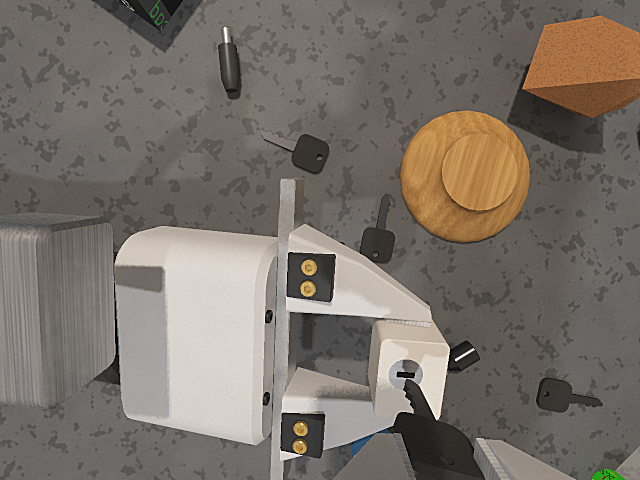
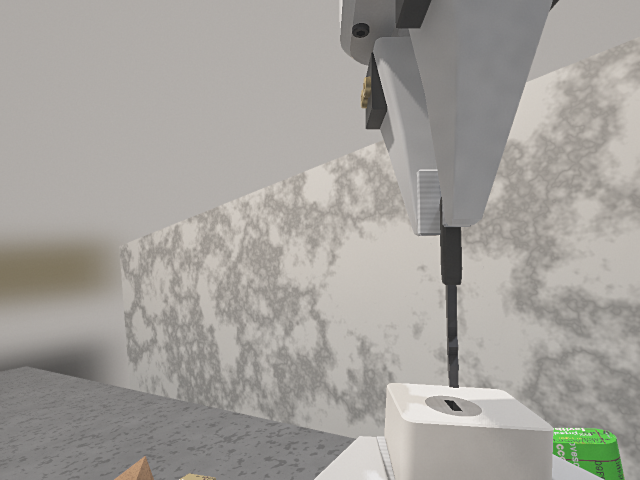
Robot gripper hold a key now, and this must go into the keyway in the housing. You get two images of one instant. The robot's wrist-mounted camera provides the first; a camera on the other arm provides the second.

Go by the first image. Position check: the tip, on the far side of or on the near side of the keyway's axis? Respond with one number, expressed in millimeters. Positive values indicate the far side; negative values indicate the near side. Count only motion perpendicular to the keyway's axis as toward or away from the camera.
0.0
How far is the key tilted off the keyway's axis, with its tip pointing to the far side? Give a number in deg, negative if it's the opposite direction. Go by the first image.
3
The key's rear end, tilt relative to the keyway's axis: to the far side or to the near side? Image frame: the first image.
near side
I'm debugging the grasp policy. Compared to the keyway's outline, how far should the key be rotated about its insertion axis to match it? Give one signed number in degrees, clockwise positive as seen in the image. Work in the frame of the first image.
-13°
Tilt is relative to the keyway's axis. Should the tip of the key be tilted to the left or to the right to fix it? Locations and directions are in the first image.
The tip should be tilted to the right.
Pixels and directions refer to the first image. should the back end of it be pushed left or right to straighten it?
left
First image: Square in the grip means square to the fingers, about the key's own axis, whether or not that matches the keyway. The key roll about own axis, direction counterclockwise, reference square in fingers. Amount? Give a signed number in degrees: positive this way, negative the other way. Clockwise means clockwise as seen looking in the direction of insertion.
-13
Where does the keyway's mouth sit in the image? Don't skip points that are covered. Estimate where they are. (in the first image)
(405, 374)
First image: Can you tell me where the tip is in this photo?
(407, 381)
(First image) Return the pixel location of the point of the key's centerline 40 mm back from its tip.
(445, 466)
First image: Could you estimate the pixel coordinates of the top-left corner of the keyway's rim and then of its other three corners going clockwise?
(396, 371), (415, 372), (414, 378), (396, 377)
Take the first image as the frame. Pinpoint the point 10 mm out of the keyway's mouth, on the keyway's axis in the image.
(411, 391)
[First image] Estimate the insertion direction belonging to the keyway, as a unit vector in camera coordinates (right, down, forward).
[0.03, -0.21, 0.98]
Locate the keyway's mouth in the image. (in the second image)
(452, 405)
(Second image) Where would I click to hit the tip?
(453, 386)
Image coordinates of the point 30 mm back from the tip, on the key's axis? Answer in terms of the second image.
(449, 253)
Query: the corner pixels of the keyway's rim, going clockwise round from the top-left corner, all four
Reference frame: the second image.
(443, 400), (453, 400), (463, 411), (452, 410)
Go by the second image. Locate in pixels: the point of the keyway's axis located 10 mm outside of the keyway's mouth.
(454, 360)
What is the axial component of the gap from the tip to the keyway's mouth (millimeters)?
4.2 mm
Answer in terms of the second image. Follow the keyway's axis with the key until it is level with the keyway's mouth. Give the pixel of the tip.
(452, 405)
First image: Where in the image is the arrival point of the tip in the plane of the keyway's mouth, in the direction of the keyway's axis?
(405, 374)
